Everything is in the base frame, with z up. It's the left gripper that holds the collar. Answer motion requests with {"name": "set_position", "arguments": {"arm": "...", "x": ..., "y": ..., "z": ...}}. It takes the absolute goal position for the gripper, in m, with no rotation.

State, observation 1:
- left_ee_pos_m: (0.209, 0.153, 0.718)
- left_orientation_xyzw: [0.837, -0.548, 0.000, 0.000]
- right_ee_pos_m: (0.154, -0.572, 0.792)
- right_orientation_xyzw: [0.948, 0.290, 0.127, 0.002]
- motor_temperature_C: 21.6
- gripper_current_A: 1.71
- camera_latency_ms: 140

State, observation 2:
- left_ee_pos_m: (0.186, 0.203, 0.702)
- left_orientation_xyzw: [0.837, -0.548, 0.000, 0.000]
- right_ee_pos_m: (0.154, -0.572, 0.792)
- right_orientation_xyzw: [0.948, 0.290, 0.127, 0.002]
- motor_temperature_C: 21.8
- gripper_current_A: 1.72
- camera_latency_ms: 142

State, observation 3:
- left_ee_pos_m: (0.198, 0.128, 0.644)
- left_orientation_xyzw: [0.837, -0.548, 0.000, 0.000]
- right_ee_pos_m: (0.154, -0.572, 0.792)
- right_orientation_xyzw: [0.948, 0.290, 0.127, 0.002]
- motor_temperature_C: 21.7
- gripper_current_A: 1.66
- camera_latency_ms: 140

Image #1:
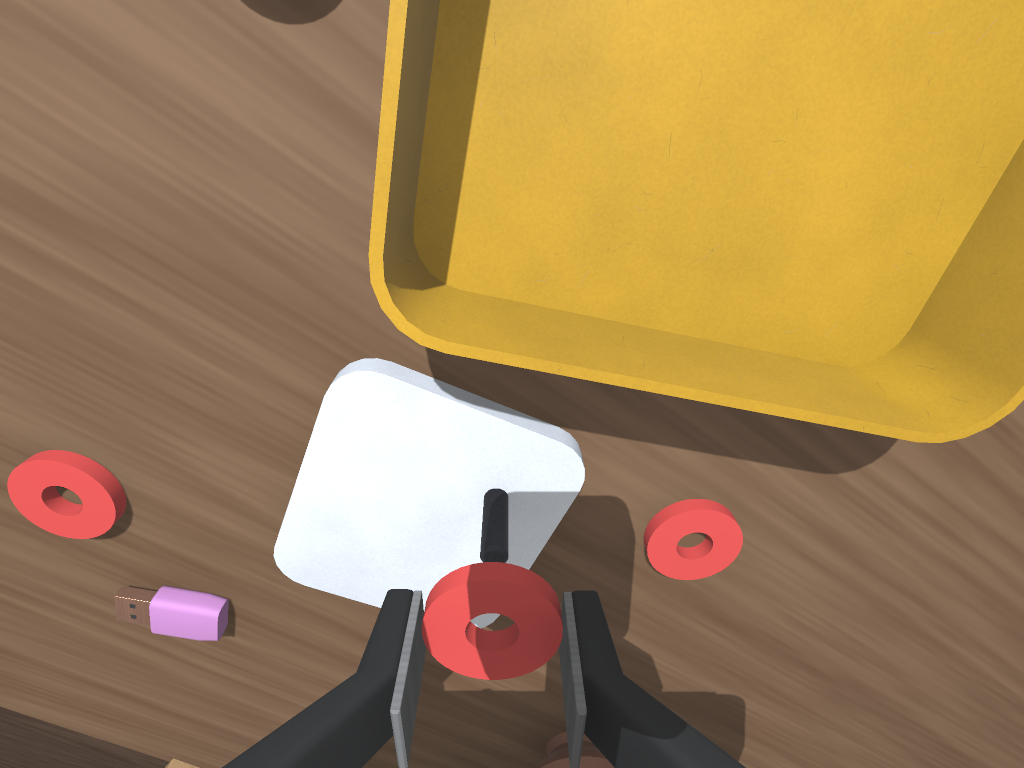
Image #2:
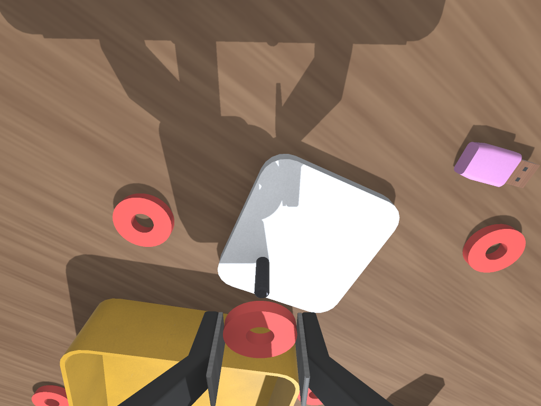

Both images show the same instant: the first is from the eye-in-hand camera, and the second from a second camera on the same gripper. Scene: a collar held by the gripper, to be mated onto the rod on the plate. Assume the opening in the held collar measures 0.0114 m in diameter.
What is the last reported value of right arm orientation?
[0.948, 0.290, 0.127, 0.002]
